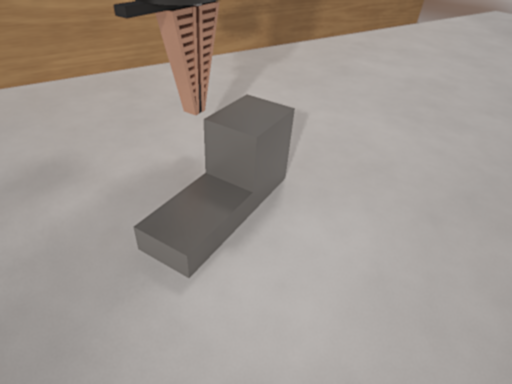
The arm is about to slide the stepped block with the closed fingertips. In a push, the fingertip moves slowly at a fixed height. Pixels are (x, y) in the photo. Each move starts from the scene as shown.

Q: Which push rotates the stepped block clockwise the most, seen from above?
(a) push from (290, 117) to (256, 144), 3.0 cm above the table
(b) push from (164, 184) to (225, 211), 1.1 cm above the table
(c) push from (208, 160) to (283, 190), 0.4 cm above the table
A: (c)

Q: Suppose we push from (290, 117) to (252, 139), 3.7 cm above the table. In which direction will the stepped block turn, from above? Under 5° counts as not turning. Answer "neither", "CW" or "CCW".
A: neither

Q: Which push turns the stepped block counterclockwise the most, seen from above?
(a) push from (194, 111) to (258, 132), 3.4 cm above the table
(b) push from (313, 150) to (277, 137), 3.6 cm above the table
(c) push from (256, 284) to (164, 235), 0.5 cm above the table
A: (b)

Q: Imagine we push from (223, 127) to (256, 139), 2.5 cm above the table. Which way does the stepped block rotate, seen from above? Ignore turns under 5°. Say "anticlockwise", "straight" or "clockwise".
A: clockwise

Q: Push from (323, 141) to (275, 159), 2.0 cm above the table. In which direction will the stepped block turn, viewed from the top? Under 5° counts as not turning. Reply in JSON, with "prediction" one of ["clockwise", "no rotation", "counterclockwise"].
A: {"prediction": "no rotation"}
